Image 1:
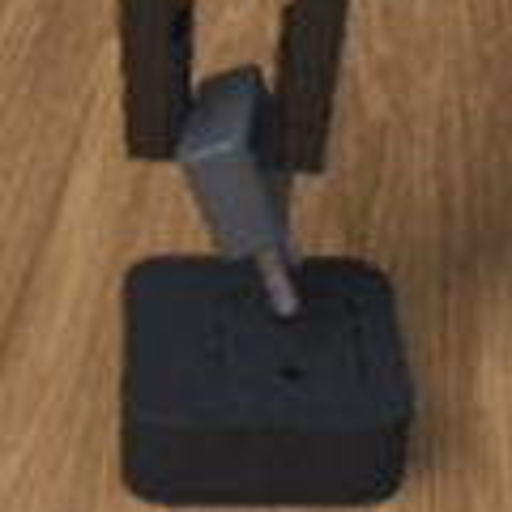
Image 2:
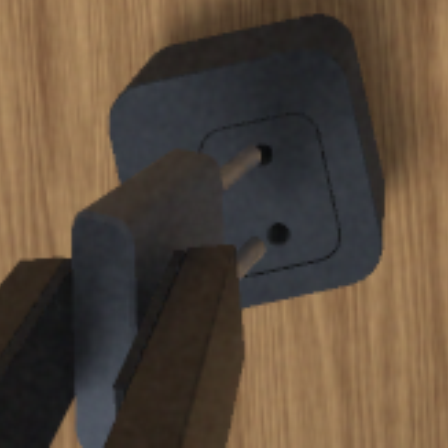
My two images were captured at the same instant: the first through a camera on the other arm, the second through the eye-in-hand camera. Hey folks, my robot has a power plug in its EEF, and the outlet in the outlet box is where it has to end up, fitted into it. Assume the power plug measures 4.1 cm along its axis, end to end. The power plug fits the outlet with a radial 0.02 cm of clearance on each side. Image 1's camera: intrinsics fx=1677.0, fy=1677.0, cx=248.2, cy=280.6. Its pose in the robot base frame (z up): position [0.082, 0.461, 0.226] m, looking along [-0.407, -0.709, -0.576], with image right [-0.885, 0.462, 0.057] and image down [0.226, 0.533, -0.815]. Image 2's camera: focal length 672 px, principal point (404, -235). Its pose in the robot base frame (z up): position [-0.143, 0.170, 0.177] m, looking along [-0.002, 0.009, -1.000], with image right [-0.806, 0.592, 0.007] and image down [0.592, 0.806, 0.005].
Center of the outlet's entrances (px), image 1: (289, 343)
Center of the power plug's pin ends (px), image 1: (291, 286)
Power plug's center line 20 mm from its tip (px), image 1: (257, 201)
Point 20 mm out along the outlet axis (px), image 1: (297, 261)
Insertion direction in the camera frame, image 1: [-0.06, 0.82, 0.58]
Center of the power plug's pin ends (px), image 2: (256, 199)
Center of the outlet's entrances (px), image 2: (270, 194)
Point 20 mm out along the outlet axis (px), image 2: (251, 258)
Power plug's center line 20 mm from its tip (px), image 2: (192, 257)
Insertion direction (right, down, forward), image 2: [-0.01, -0.01, 1.00]
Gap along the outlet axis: 10.0 mm
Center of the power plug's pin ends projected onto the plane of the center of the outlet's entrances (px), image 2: (265, 171)
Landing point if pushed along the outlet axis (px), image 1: (287, 326)
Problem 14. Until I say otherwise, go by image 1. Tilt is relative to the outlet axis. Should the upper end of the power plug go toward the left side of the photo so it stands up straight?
No
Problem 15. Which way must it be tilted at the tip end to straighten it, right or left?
left
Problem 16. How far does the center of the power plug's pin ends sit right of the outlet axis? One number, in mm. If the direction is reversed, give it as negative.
-0.7
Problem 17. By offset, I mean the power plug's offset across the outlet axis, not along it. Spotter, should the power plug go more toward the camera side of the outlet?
Yes
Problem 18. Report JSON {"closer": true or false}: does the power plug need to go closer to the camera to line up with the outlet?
{"closer": true}
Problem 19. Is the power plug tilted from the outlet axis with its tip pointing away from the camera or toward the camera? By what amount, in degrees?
Toward, 5°
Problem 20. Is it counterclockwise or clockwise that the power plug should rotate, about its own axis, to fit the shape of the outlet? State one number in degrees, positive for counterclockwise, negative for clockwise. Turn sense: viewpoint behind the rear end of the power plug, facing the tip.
8
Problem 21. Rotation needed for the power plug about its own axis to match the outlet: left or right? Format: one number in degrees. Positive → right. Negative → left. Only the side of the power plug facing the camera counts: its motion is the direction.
8
